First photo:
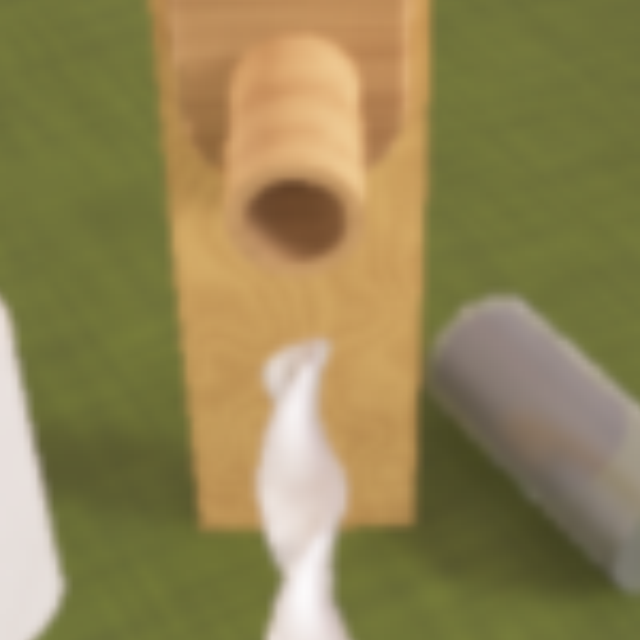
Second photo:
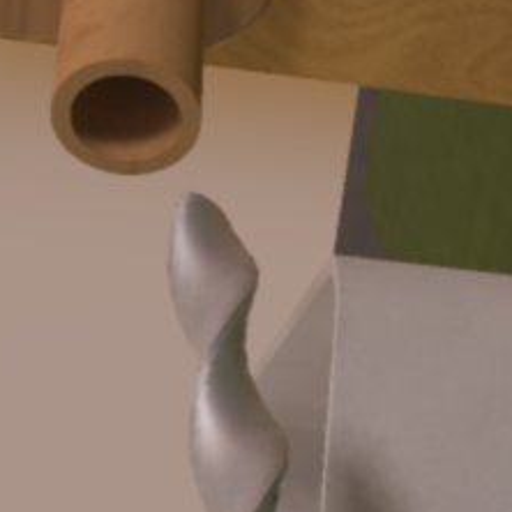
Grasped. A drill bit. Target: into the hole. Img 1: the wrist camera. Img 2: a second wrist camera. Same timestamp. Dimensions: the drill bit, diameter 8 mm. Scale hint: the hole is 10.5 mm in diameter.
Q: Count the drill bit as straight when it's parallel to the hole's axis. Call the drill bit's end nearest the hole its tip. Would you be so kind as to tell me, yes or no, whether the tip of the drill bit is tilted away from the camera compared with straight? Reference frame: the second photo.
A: Yes

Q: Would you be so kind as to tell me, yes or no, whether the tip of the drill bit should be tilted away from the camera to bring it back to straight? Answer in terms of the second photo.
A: No

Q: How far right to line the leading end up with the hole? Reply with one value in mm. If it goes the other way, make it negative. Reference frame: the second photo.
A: -7.9

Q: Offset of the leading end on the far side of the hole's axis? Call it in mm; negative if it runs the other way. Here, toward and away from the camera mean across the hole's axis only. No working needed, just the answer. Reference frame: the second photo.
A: 0.6

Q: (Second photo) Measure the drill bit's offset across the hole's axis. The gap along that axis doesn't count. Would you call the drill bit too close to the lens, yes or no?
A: No
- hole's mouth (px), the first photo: (295, 221)
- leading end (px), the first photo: (296, 360)
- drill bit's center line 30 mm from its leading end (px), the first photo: (310, 618)
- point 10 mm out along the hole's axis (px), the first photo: (295, 282)
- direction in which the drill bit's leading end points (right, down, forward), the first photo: [-0.05, -0.85, 0.53]
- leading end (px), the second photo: (206, 220)
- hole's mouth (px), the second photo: (125, 118)
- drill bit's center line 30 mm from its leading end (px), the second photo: (243, 476)
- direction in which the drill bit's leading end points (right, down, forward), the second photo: [-0.14, -0.76, 0.63]
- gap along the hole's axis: 12.3 mm
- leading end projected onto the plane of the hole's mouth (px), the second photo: (209, 130)
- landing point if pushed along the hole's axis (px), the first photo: (296, 283)
